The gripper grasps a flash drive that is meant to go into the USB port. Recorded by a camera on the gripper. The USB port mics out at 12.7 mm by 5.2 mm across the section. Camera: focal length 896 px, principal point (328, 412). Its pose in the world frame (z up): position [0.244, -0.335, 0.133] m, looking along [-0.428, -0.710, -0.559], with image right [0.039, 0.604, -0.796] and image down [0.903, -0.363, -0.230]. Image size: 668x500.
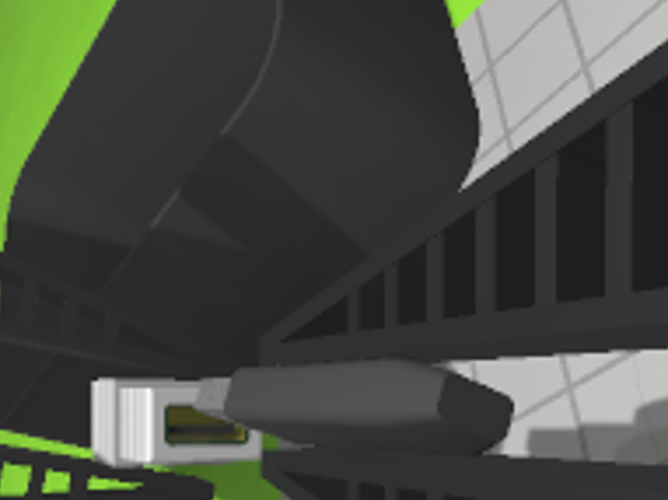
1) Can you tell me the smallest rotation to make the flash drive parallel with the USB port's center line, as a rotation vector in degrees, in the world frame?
[0, 0, 0]
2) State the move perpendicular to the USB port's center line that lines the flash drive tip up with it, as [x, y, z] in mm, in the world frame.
[2.3, -0.9, -0.9]
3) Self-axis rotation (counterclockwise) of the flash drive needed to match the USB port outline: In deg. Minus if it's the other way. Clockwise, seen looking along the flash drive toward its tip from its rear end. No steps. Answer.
18.1
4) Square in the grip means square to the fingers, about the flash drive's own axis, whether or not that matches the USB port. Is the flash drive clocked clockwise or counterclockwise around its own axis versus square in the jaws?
clockwise
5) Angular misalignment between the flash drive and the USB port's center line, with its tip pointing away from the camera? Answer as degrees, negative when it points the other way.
0.0
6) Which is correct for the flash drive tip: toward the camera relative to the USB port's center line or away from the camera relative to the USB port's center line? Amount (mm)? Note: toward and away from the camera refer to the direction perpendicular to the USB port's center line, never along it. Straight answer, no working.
0 mm
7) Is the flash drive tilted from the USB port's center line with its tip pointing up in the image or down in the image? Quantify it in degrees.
0.0°
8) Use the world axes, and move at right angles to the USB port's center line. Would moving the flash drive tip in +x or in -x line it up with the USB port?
+x
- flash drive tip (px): (234, 407)
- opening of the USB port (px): (207, 424)
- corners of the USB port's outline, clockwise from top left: (168, 407), (245, 407), (245, 440), (168, 442)
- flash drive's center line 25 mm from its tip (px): (323, 407)
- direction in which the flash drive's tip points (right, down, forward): [-0.51, -0.01, 0.86]
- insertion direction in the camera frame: [-0.51, -0.01, 0.86]
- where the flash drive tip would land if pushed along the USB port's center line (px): (206, 407)
